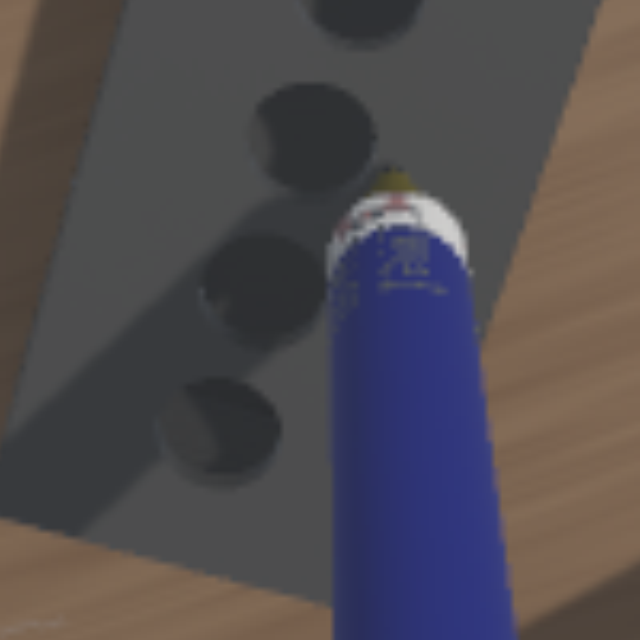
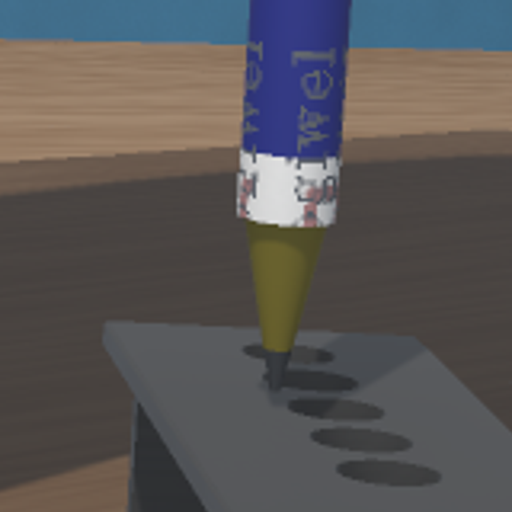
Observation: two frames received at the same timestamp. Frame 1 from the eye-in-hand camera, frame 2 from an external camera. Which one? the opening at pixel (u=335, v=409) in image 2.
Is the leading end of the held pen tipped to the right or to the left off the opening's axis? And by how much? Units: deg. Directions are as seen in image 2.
0.3 degrees right
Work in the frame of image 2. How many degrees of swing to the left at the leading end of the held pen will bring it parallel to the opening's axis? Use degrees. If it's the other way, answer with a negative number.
0.3
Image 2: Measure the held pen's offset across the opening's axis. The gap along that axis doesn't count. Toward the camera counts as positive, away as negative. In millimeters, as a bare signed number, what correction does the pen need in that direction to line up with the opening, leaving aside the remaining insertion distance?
-1.7
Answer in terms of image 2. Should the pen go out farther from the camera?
Yes
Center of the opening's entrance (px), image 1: (311, 143)
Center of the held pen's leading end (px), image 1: (391, 168)
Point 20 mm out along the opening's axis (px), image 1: (305, 243)
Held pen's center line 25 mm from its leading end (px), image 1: (400, 293)
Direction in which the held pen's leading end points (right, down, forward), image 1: [-0.04, -0.29, 0.96]
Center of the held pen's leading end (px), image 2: (274, 391)
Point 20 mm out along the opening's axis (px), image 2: (350, 215)
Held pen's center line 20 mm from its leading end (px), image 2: (287, 196)
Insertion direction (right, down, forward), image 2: [-0.11, 0.95, 0.29]
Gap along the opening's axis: 1.7 mm
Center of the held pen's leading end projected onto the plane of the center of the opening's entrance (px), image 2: (273, 407)
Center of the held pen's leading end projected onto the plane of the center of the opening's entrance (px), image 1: (391, 160)
